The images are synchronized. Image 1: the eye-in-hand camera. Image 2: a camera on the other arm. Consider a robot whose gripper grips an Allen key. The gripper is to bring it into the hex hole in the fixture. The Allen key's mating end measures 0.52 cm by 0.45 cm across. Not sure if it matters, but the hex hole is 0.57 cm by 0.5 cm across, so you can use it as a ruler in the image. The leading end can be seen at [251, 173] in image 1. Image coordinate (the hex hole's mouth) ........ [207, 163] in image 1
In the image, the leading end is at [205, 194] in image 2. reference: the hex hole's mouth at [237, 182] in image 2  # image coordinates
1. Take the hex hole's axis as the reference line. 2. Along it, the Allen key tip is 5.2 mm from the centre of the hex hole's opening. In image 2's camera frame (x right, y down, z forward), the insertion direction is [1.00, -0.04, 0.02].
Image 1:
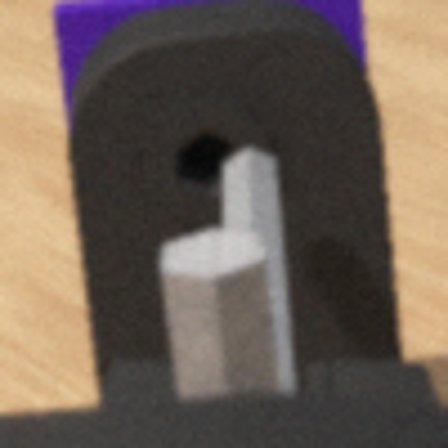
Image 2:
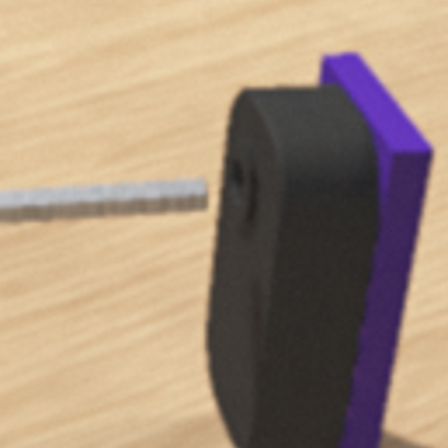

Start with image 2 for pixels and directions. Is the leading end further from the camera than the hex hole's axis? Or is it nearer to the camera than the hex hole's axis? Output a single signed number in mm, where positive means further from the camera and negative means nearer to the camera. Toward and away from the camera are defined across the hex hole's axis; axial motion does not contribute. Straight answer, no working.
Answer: -3

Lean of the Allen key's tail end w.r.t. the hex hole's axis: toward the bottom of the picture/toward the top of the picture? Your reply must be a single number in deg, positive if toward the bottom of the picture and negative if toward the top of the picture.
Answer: 1.3

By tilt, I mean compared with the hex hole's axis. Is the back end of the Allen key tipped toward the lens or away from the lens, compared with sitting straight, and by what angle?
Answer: Away from the lens, 4.5°
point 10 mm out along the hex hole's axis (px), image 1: [213, 198]
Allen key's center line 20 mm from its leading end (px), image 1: [255, 269]
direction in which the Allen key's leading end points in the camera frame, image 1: [-0.03, -0.25, 0.97]
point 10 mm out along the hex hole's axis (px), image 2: [163, 184]
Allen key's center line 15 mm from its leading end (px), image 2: [92, 201]
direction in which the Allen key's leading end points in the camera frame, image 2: [1.00, -0.06, -0.06]
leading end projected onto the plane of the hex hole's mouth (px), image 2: [244, 193]
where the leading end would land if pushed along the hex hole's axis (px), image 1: [247, 156]

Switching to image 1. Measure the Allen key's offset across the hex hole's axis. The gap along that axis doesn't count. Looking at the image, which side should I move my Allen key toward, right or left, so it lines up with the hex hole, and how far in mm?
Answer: Left, 4 mm
